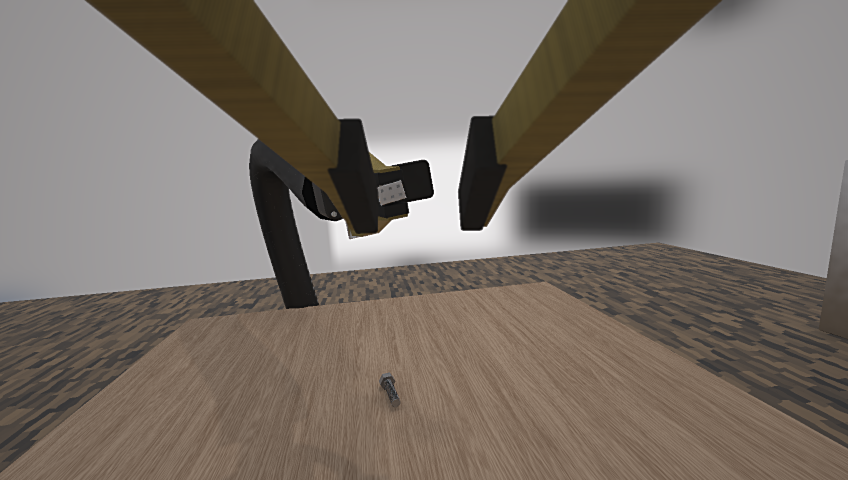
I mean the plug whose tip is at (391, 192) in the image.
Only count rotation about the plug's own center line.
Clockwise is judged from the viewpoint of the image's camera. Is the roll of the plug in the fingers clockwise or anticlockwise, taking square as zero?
anticlockwise
